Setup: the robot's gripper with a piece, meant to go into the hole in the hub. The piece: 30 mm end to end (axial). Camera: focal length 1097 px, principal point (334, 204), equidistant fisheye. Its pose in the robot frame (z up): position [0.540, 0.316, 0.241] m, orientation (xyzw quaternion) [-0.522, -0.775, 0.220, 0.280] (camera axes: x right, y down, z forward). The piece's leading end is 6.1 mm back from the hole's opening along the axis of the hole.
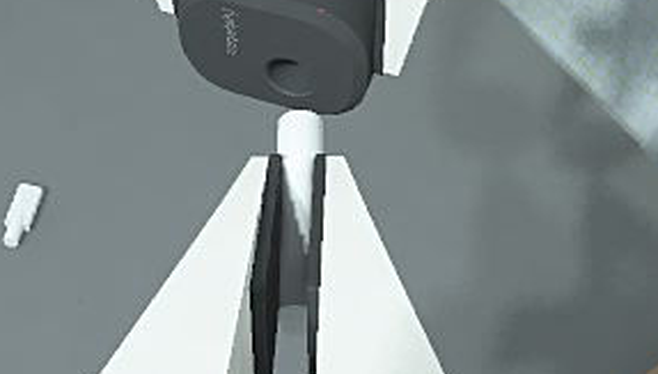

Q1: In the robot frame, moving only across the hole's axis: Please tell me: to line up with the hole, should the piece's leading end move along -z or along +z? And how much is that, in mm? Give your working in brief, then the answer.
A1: Move right ≈ -4.2 mm, along [-0.02, 0.99, -0.15]
Move farther from the camera ≈ -0.1 mm, along [-0.15, -0.15, -0.98]
z: -4.2 × -0.15 + -0.1 × -0.98 = 0.7 mm
Final answer: 0.7 mm +z

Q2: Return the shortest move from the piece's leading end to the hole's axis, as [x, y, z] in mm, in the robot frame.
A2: [0.1, -4.1, 0.7]

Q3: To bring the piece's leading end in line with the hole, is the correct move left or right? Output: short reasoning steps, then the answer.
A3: Tip at (300, 121), hole at (289, 77)
Gap along the axis ≈ 6.1 mm
Pushed straight in, it lands at (315, 90)
Its miss has a component of 29.2 px right
Scale that way ≈ 6.99 px/mm
Offset = 29.2 / 6.99 = 4.2 mm
Final answer: left

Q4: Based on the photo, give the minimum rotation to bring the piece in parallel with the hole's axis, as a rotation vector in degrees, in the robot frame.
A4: [-3, -4, -19]

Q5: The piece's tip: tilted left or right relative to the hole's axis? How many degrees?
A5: 20 degrees left

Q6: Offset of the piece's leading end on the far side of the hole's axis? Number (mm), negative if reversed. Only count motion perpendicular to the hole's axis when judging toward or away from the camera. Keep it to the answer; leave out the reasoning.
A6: 0.1
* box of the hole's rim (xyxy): [266, 59, 312, 95]
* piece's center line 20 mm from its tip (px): (297, 250)
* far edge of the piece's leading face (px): (294, 133)
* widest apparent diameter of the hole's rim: 50 px
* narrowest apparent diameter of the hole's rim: 31 px
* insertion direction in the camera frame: [0.33, -0.77, 0.55]
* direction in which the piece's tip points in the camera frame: [0.00, -0.88, 0.48]
